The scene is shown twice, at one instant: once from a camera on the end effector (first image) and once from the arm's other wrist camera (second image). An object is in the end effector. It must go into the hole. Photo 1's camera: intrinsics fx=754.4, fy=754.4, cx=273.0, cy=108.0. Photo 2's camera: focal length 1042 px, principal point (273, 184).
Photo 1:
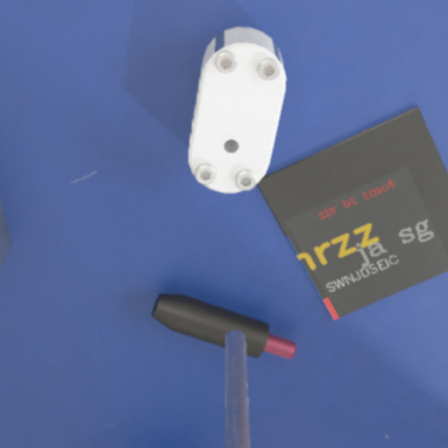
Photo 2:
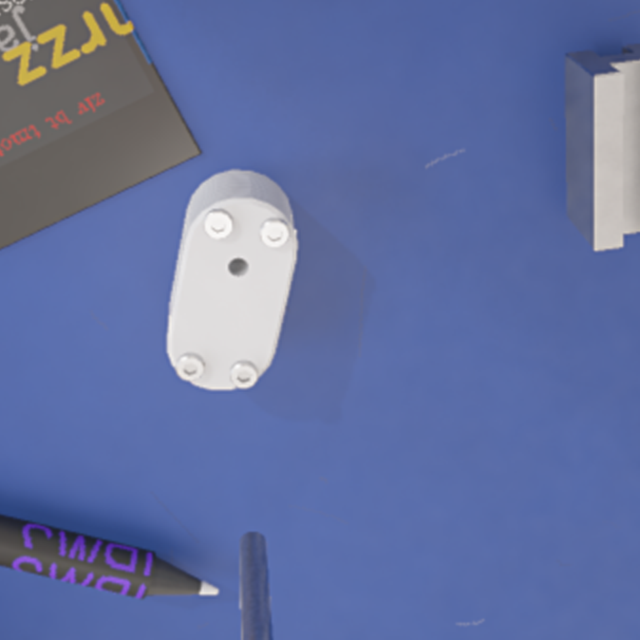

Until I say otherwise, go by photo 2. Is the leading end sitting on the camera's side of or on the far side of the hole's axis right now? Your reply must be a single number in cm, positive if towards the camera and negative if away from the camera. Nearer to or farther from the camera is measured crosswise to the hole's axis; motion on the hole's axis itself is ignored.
0.00

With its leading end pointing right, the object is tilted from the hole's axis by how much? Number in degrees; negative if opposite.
0

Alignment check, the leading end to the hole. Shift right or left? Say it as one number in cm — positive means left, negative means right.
-0.02

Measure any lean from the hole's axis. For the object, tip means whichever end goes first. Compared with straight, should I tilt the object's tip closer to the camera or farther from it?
Closer to the camera.

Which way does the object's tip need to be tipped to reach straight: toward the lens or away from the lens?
Toward the lens, by 4°.
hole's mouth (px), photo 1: (231, 146)
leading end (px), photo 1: (235, 336)
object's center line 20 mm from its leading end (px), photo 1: (237, 435)
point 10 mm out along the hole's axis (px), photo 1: (231, 162)
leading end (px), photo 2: (252, 541)
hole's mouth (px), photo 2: (238, 267)
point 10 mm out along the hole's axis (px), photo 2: (239, 291)
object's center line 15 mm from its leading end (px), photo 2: (256, 626)
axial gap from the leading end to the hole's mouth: 7.72 cm
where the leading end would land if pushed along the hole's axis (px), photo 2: (237, 267)
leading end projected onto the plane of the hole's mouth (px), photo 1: (232, 146)

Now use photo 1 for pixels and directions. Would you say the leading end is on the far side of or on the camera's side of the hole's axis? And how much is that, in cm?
0.00 cm
